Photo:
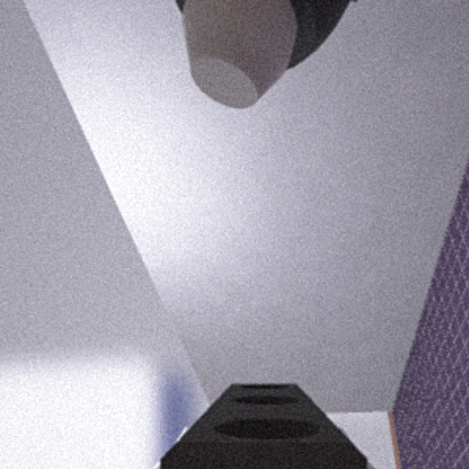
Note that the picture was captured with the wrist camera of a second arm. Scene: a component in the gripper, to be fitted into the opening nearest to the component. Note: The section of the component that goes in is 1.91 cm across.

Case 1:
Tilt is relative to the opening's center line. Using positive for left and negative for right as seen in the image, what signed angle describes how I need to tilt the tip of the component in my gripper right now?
-17°

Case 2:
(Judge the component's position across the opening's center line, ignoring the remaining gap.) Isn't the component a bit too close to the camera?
No

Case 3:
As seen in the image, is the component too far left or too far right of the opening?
Too far left
